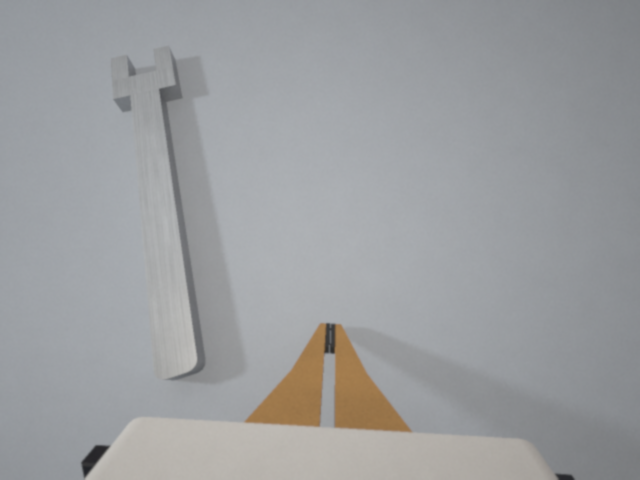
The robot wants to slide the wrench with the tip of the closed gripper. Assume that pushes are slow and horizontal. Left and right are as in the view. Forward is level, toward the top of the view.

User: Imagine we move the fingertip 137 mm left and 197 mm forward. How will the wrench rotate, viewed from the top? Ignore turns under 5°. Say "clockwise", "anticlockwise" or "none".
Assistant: anticlockwise

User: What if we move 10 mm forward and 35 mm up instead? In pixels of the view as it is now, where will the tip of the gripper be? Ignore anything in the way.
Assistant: (330, 287)
